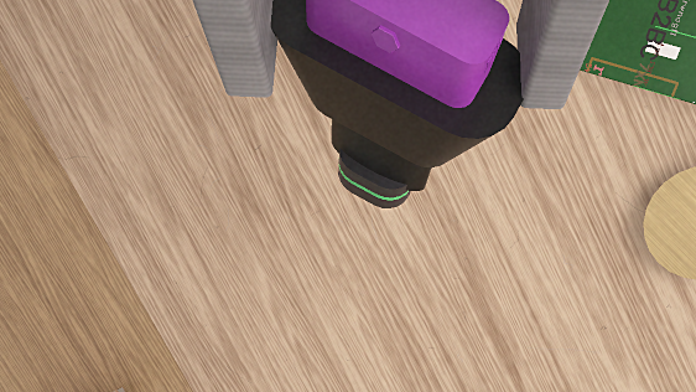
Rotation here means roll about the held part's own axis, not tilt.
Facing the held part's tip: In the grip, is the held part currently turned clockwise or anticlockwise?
anticlockwise
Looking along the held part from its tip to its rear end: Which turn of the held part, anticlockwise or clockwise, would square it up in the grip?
clockwise
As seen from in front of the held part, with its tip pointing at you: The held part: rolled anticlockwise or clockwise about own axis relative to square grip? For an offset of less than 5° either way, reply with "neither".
anticlockwise
